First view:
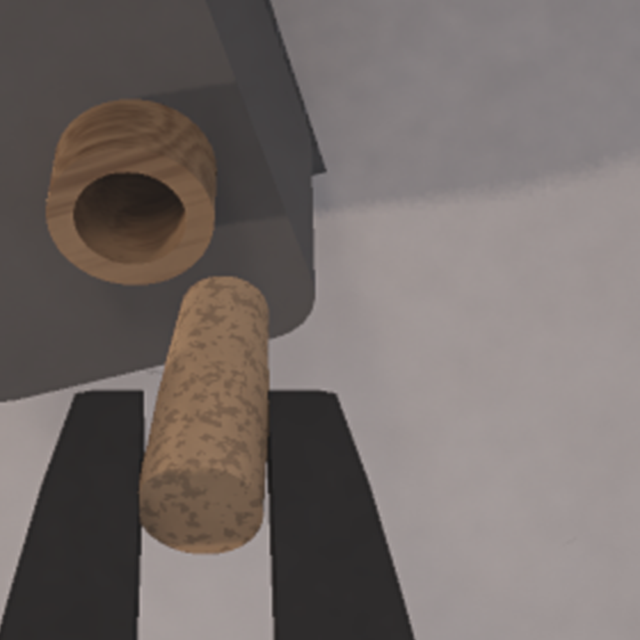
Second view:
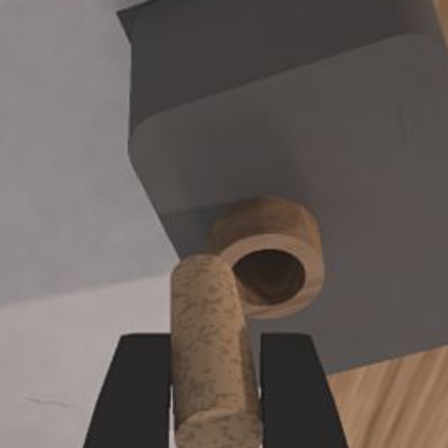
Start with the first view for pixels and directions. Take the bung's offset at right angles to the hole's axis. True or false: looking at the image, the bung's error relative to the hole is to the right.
True
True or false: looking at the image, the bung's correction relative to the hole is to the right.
False
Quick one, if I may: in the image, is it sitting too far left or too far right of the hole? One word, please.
right
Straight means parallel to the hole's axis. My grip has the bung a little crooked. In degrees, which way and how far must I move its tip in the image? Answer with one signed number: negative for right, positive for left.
3°
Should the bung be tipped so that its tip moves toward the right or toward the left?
Its tip should move toward the left.
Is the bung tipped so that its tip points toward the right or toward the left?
Its tip points toward the right.
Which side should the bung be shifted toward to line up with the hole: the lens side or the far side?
the lens side
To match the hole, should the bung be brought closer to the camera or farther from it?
Closer
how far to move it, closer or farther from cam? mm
closer, 6.4 mm
